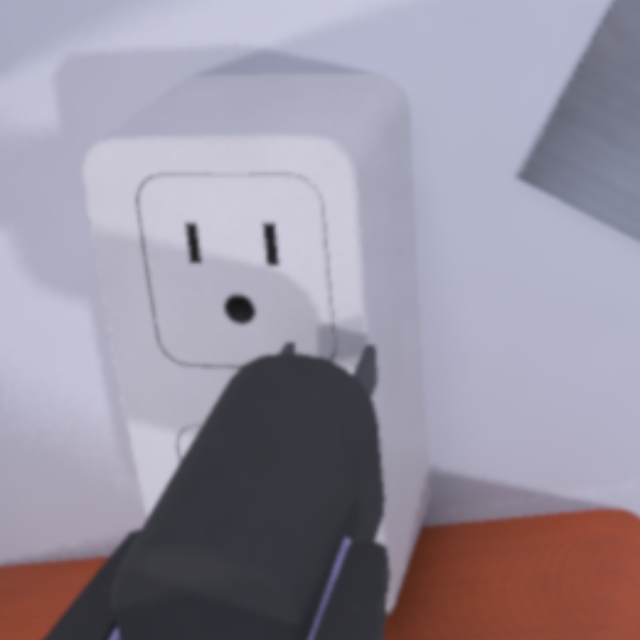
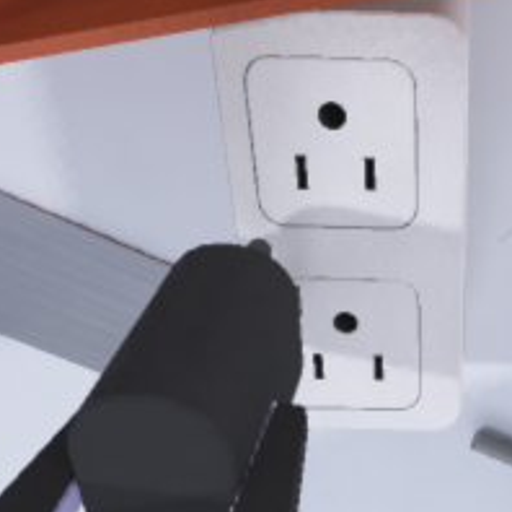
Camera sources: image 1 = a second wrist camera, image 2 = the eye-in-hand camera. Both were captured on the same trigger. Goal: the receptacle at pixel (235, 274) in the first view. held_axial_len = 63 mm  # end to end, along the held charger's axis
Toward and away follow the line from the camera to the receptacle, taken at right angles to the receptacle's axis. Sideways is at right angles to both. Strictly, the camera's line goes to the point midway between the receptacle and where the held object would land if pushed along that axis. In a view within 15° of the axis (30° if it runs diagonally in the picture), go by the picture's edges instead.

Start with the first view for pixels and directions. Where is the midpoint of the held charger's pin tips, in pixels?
(335, 390)

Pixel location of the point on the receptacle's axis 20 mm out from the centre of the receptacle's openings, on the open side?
(187, 334)

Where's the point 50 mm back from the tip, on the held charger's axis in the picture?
(243, 594)

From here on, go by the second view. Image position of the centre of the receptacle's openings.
(347, 346)

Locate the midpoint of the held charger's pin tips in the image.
(263, 274)

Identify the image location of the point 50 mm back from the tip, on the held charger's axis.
(185, 435)

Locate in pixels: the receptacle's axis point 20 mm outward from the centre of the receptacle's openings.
(334, 404)

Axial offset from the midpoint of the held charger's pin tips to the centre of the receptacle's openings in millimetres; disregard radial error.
2.4 mm

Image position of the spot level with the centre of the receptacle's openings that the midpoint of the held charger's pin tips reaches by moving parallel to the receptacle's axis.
(265, 268)

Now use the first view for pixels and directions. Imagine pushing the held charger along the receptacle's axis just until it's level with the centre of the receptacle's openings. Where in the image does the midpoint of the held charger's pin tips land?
(339, 382)

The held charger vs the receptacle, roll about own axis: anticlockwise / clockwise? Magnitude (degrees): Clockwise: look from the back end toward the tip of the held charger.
0 degrees

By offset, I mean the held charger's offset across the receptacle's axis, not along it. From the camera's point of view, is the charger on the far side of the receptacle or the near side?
The far side

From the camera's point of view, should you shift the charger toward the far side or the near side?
The near side
